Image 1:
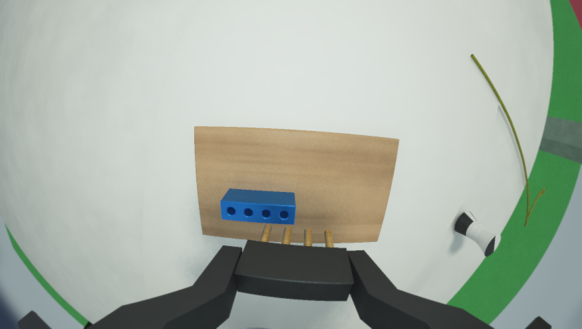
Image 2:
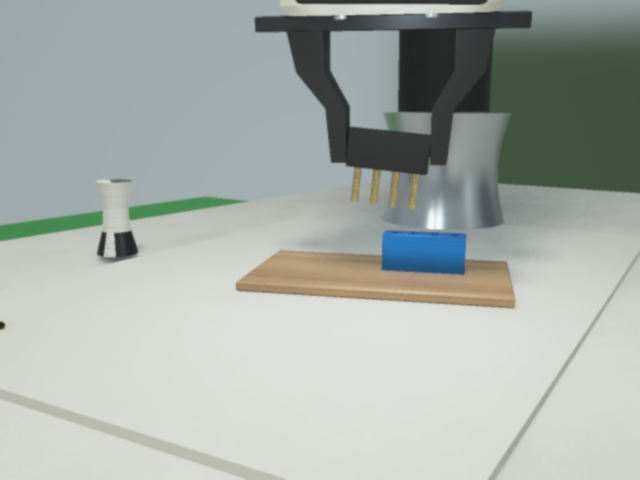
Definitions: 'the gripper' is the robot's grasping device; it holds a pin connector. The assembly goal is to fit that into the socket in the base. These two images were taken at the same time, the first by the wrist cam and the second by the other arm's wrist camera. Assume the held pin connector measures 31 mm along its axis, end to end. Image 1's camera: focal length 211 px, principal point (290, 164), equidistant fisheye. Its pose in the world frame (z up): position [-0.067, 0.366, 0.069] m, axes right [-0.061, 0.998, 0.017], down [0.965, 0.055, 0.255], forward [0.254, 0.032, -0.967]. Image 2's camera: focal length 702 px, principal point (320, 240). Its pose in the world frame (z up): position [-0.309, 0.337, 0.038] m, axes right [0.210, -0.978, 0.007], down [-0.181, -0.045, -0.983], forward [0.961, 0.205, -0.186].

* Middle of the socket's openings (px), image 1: (257, 213)
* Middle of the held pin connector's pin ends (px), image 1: (297, 230)
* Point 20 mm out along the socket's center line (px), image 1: (250, 239)
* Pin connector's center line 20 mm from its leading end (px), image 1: (295, 265)
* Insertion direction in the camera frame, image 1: [-0.02, -0.26, 0.97]
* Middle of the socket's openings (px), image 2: (424, 233)
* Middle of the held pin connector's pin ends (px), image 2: (382, 205)
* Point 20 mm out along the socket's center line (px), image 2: (426, 185)
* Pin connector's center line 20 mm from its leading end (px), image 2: (388, 156)
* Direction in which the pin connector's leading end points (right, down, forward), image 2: [-0.10, 0.98, 0.15]
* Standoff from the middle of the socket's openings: 11 mm
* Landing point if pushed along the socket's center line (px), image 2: (382, 231)
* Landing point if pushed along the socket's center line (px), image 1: (296, 217)
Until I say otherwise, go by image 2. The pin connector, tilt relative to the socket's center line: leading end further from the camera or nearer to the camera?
Nearer
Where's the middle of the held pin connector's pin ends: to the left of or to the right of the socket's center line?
Left
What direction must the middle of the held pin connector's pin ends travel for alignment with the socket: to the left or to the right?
Right
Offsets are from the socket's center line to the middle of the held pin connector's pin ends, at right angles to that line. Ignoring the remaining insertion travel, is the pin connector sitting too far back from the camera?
Yes.
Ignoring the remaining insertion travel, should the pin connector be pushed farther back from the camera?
No.
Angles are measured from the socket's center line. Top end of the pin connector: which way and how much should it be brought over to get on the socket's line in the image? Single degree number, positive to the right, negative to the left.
-5.2°
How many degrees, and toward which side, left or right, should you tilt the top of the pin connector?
5.2 degrees, left
